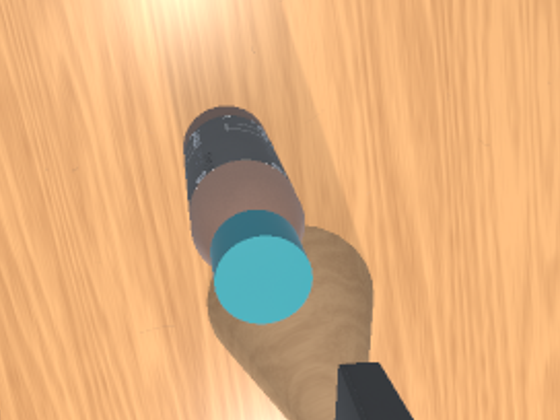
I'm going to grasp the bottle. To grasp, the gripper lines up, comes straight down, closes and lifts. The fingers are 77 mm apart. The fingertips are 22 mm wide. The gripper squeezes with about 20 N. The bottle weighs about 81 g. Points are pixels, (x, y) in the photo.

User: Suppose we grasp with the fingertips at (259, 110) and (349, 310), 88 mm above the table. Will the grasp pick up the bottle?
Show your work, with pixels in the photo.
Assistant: Way in: clear.
The fingers overlap it by 26 mm from their tips.
They meet a corner or a slope.
That's too steep for friction to hold.
Answer: No.
